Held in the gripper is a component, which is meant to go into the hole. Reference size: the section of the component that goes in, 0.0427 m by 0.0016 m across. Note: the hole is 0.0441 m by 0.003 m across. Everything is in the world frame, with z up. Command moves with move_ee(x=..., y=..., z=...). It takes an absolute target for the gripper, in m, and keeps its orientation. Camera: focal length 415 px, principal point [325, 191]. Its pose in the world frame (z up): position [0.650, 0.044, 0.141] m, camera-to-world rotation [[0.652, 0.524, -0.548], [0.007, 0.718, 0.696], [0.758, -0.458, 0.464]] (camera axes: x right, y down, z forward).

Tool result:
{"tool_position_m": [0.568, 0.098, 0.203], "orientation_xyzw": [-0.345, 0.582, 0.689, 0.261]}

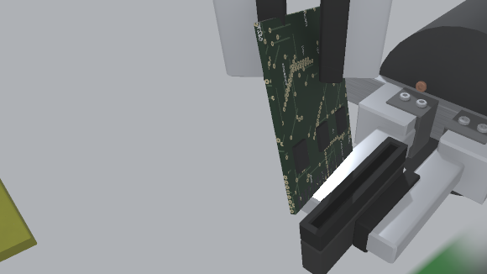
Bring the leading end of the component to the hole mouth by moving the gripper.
move_ee(x=0.571, y=0.104, z=0.214)
